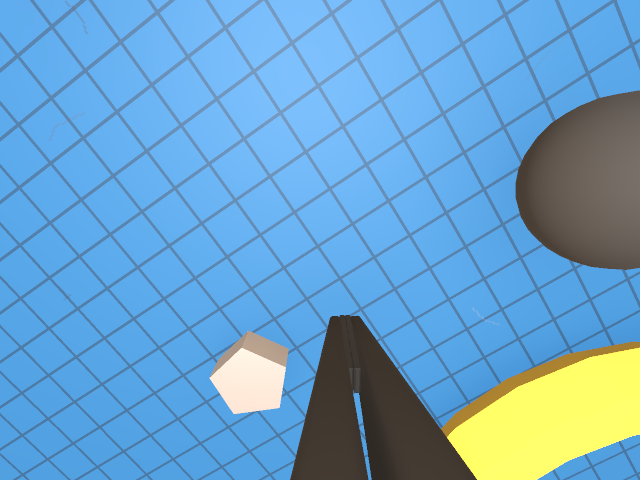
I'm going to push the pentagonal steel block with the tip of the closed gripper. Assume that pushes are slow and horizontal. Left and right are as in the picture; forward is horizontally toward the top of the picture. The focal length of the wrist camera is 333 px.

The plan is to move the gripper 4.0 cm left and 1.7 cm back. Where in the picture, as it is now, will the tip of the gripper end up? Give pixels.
(252, 358)

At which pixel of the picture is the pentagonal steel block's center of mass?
(253, 373)

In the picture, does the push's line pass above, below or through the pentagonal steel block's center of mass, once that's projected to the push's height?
Above it

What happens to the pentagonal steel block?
It slides, and turns counterclockwise by about 25° (seen from above).

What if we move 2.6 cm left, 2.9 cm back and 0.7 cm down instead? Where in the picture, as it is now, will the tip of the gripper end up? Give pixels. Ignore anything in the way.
(288, 374)
